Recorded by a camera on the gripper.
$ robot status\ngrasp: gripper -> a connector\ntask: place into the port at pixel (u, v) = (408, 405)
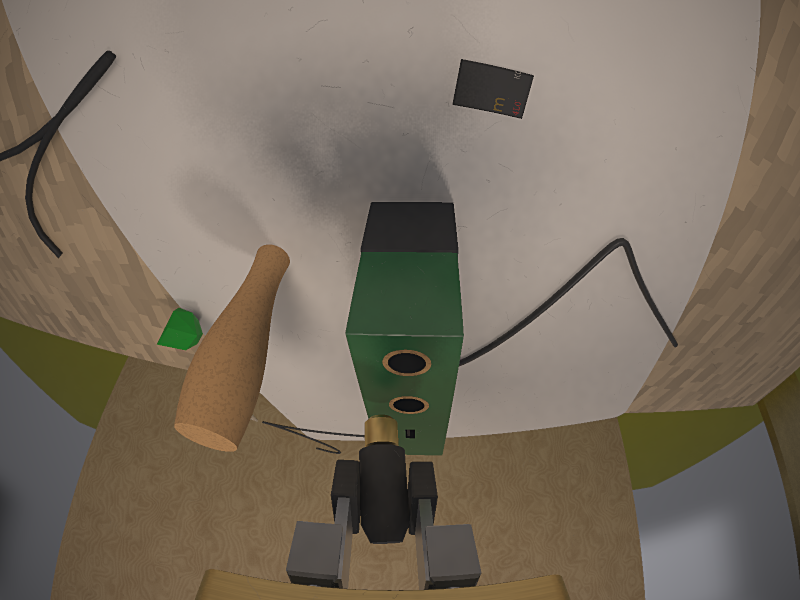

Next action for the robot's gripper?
Swing the connector's tail end 7° left, pivoting on its tip. Move the connector 11 mm right and 3 mm away from the camera. Then slide it straight in.
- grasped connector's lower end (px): (380, 419)
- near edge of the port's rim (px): (409, 398)
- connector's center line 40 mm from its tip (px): (385, 517)
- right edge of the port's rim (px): (424, 406)
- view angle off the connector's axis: 67°
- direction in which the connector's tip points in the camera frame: [-0.06, -0.74, 0.67]

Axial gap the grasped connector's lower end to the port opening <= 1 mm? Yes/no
no
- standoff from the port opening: 9 mm
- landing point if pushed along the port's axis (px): (382, 400)
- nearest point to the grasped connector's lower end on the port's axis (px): (407, 424)
